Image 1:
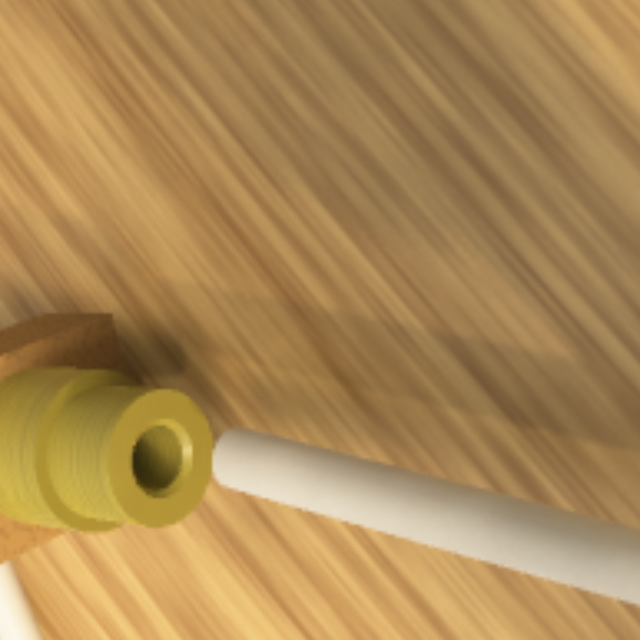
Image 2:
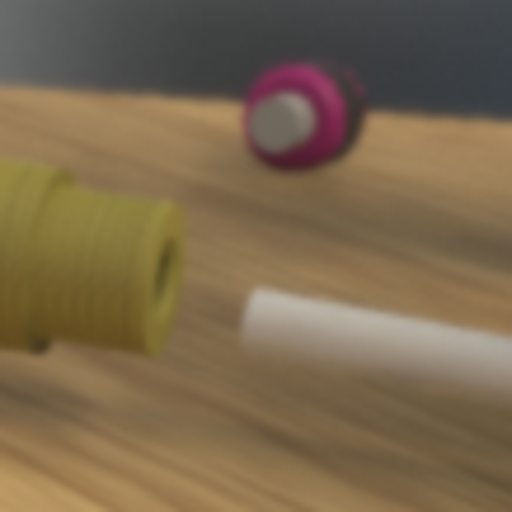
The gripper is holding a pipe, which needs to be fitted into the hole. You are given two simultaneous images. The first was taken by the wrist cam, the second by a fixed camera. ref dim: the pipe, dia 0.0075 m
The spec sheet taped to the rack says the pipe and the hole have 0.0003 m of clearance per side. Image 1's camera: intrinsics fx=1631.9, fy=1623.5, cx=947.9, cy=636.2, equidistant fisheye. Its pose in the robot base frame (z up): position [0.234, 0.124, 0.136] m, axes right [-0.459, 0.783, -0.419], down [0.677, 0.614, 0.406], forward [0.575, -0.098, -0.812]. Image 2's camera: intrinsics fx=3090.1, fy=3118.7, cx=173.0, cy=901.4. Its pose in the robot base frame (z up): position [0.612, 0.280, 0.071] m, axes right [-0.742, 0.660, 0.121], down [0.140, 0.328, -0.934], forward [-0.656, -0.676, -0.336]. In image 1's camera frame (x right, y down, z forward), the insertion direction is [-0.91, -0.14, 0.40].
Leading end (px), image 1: x=234, y=456
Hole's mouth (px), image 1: x=162, y=458
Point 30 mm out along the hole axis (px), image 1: x=323, y=476
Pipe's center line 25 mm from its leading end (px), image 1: x=382, y=497
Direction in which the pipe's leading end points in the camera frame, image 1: [-0.91, -0.24, 0.34]
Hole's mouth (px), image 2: x=165, y=281
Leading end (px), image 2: x=254, y=322
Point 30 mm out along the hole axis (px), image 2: x=420, y=323
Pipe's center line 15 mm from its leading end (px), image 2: x=377, y=347
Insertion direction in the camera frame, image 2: [-0.96, -0.20, 0.20]
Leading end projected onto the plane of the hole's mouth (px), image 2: x=162, y=307
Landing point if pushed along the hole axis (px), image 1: x=180, y=451
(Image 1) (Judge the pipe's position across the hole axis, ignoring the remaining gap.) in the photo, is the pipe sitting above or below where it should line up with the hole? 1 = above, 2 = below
1
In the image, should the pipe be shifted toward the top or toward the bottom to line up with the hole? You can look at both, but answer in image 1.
Toward the bottom
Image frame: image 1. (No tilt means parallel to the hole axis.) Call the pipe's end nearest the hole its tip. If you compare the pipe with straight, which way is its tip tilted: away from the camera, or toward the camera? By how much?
Toward the camera, 3 degrees
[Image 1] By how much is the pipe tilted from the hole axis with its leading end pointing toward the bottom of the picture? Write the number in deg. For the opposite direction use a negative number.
-6
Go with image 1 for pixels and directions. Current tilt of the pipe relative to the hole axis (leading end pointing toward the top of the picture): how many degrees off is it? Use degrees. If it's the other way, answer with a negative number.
6
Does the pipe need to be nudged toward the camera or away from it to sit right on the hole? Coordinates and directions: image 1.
Toward it
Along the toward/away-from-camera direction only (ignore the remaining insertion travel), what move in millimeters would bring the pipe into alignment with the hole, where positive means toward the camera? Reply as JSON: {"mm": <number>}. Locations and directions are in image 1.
{"mm": 2.8}
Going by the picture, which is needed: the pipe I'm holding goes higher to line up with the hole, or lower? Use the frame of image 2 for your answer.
higher
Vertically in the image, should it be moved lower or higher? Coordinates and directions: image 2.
Higher
